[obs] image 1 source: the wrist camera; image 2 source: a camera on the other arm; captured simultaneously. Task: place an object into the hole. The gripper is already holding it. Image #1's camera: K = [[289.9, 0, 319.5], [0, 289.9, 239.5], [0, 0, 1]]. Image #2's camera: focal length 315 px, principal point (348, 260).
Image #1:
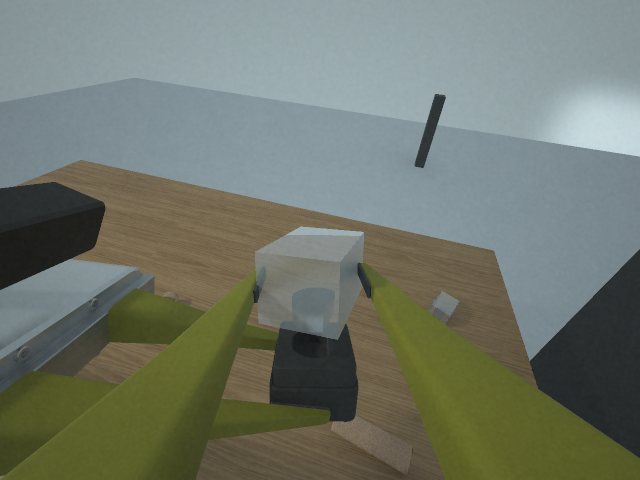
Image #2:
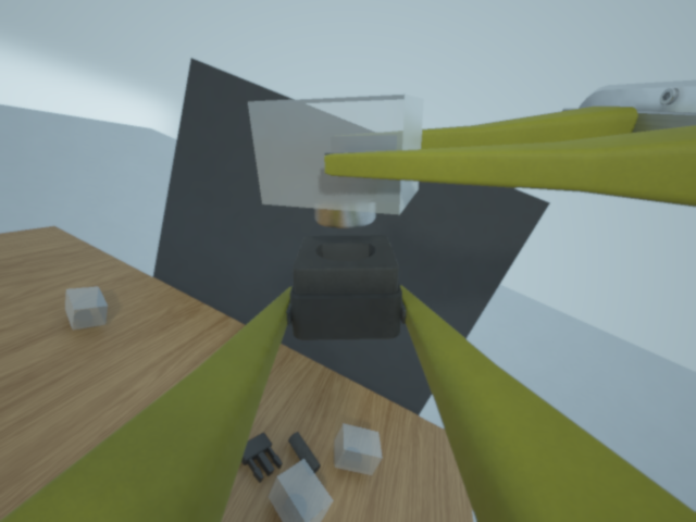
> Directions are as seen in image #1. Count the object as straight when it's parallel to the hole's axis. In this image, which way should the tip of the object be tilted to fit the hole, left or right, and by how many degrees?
Left, 2.5 degrees

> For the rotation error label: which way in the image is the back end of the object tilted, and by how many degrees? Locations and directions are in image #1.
Left, 2.5°

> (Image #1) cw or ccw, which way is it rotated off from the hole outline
cw
